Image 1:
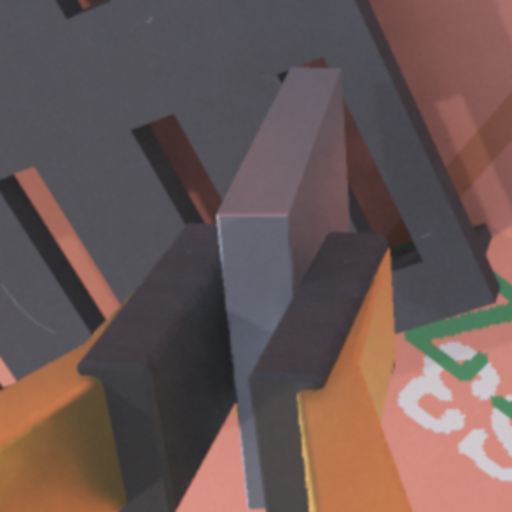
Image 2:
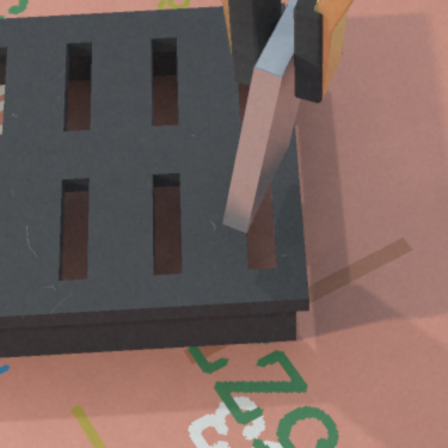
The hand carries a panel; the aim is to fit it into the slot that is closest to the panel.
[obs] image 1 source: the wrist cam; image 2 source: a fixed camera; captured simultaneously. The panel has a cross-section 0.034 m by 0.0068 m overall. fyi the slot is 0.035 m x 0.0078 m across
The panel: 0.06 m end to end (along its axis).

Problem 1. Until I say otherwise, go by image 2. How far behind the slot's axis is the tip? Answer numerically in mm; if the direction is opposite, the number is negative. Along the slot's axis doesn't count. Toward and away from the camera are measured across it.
2.7
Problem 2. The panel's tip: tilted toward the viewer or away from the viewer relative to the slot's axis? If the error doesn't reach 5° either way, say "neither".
neither
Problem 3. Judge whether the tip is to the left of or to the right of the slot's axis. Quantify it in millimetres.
0.3 mm left
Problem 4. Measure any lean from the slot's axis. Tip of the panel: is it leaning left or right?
Left.
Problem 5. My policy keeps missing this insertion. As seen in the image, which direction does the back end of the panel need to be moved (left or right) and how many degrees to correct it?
Left, 10 degrees
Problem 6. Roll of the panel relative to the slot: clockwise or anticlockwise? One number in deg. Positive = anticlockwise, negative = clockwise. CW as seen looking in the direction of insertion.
-23
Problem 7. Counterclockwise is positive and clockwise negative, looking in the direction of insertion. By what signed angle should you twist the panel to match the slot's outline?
+23°
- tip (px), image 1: (323, 184)
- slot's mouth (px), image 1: (352, 171)
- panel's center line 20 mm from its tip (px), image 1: (308, 234)
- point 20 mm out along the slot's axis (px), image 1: (318, 224)
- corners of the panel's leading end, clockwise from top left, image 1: (291, 67), (341, 67), (353, 293), (307, 293)
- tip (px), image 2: (256, 184)
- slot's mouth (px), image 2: (259, 217)
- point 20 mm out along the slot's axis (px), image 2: (257, 171)
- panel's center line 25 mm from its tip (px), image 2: (270, 122)
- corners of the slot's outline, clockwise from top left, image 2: (242, 169), (270, 167), (277, 268), (248, 269)
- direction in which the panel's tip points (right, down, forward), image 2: [-0.15, 0.52, 0.84]
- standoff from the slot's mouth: 11.4 mm
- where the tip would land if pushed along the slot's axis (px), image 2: (257, 209)
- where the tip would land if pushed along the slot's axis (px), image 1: (343, 156)
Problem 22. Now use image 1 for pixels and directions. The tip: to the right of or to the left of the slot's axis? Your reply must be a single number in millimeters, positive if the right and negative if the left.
-1.3
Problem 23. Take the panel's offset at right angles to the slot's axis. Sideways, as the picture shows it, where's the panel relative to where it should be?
Too far left
